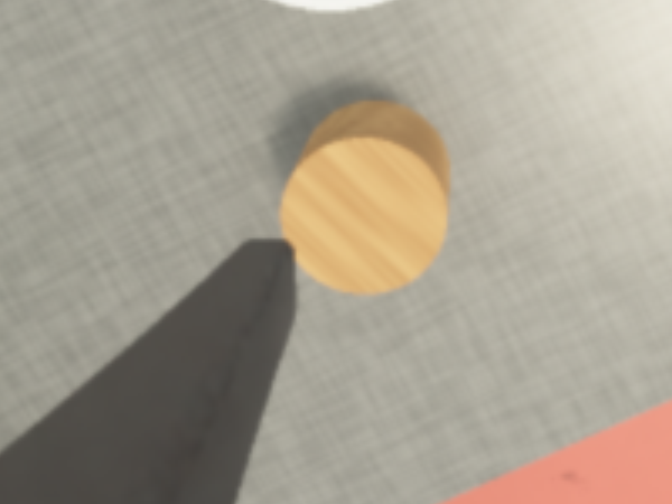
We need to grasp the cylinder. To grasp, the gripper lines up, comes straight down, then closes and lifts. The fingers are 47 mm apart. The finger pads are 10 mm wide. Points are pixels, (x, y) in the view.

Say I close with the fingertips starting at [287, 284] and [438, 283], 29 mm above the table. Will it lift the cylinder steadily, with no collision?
No
